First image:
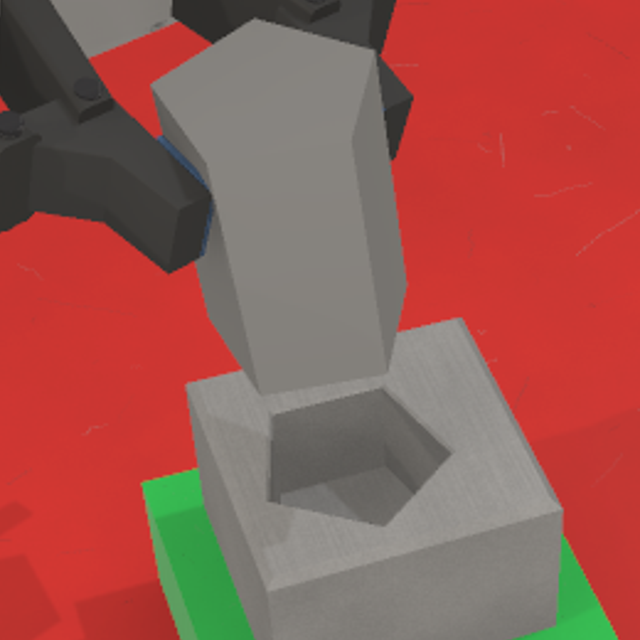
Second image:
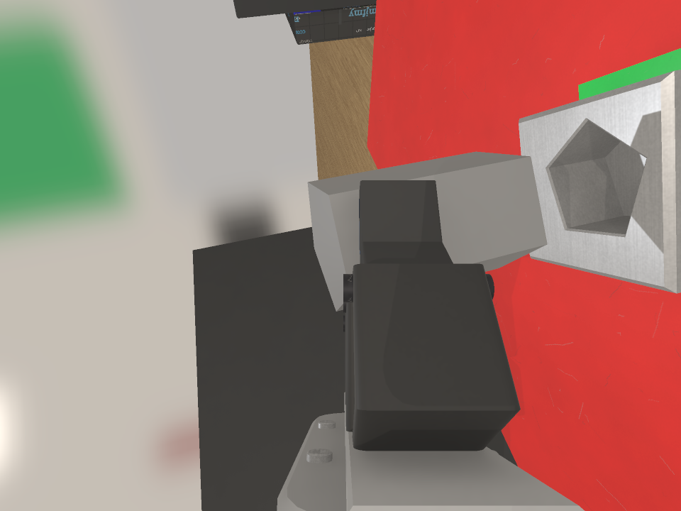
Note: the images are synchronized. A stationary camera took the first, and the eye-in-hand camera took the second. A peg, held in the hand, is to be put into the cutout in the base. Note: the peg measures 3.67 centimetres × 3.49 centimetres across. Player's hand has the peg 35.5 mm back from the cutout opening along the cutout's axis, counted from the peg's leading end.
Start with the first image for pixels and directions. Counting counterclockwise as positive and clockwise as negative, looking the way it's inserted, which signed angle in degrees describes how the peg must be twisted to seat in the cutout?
-26°
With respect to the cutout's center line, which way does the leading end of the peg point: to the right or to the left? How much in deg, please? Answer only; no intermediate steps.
Right, 5°
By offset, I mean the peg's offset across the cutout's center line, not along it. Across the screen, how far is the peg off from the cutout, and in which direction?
5.6 mm to the left
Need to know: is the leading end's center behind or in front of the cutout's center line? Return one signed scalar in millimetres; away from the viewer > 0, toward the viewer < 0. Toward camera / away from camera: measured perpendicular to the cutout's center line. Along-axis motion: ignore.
-0.2
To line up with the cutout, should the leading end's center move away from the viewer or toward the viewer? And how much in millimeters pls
Away, 0.2 mm
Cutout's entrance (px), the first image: [351, 453]
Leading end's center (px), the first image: [313, 324]
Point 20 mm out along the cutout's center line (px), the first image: [347, 381]
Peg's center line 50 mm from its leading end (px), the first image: [270, 106]
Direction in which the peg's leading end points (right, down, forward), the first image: [0.01, 0.62, 0.78]
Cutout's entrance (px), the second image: [589, 183]
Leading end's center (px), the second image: [499, 208]
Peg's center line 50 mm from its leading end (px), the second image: [338, 244]
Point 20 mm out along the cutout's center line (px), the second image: [534, 194]
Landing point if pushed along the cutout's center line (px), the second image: [604, 186]
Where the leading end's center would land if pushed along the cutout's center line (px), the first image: [323, 455]
